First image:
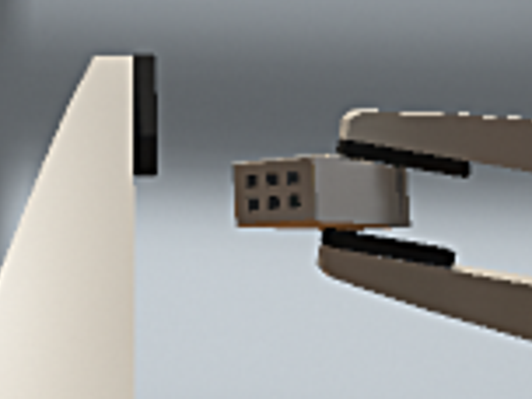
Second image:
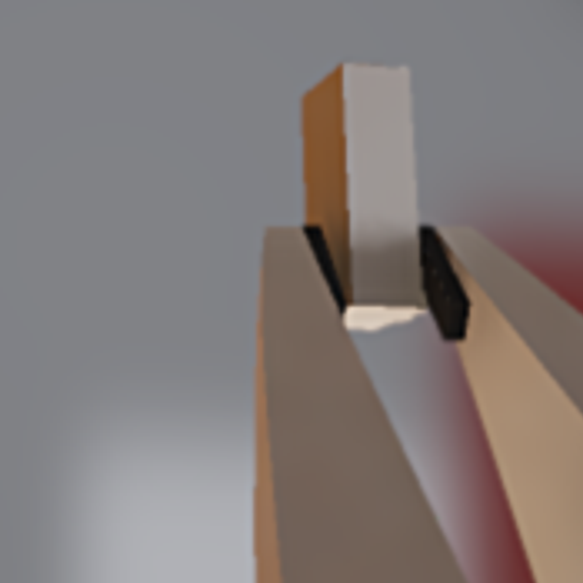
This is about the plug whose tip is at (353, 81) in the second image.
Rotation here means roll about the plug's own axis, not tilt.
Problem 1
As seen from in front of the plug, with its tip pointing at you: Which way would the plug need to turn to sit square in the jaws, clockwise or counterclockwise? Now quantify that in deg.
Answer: clockwise, 15°
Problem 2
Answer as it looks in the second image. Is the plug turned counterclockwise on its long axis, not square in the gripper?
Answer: no
